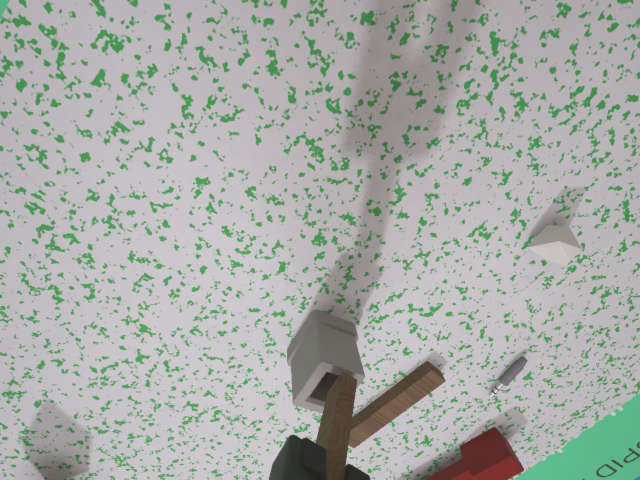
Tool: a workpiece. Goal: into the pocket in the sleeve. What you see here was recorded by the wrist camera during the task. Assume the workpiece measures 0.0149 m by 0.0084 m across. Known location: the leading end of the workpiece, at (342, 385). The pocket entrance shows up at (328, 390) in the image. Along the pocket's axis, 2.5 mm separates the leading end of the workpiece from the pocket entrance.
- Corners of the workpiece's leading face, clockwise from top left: (342, 370), (357, 379), (342, 400), (327, 391)
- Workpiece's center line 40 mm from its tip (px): (330, 448)
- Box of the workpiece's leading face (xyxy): [327, 370, 357, 400]
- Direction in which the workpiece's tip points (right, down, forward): [0.17, -0.27, 0.95]
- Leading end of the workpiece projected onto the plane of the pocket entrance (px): (341, 381)
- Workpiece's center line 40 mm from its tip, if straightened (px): (357, 462)
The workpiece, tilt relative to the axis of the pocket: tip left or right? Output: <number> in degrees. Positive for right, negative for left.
14
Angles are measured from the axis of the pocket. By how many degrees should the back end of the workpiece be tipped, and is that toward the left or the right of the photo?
14°, toward the right.
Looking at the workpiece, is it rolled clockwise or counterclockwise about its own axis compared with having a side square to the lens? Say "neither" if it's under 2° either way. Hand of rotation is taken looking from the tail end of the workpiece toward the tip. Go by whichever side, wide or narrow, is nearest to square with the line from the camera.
Clockwise
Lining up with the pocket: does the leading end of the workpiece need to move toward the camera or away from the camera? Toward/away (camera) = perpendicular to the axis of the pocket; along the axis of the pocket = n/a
Away
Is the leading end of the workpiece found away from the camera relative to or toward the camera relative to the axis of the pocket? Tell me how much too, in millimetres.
Toward, 4.5 mm
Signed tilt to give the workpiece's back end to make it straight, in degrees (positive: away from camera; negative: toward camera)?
+13°
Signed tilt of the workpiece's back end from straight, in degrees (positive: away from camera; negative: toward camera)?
-13°
